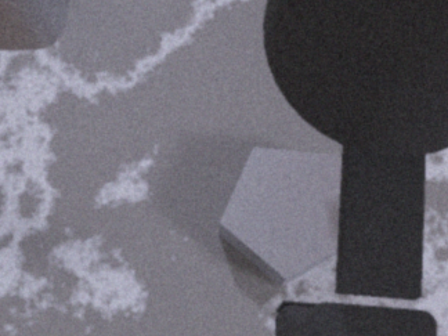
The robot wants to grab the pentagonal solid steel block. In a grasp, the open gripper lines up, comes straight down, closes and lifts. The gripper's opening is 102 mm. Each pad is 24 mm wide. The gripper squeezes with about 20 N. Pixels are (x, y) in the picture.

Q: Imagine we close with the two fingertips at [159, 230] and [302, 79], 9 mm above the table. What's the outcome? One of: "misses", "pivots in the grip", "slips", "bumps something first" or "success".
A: slips
